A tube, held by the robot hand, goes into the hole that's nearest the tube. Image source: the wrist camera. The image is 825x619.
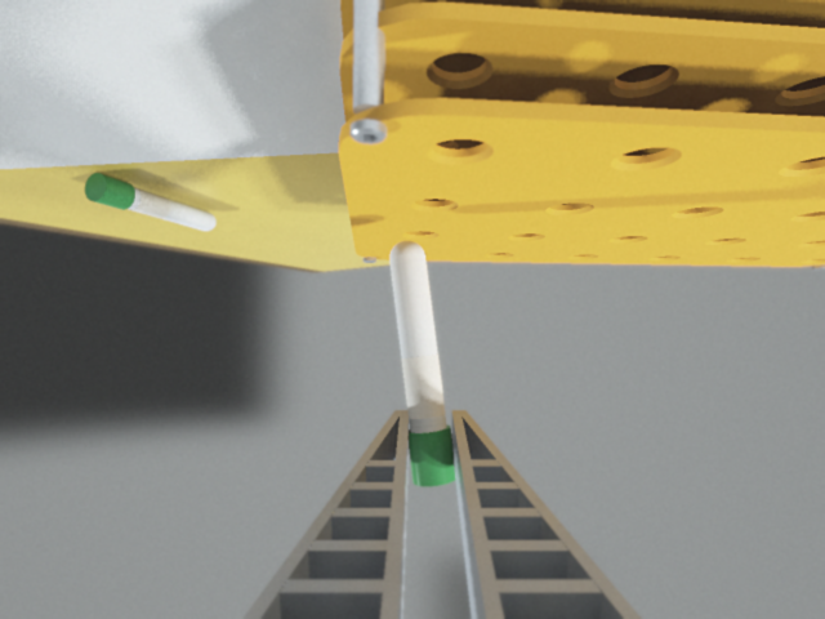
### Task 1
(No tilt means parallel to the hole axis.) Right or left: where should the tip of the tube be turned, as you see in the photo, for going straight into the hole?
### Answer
right
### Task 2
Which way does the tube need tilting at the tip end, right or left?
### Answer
Right
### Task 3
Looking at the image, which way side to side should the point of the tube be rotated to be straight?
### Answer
Right
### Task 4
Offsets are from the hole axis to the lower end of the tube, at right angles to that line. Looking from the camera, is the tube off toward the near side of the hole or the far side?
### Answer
Far side
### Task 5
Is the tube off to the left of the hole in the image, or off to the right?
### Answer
It's off to the left.
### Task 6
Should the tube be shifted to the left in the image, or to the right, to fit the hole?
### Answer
It should be shifted to the right.
